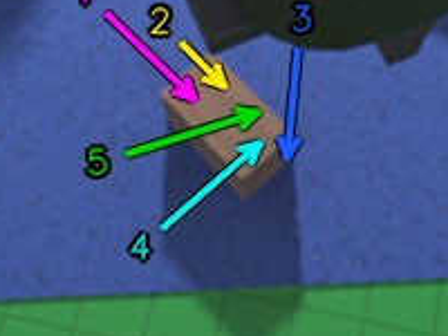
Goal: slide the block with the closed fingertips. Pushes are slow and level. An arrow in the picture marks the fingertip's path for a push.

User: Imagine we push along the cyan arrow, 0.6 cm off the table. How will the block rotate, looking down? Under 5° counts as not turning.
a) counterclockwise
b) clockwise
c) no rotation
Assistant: a
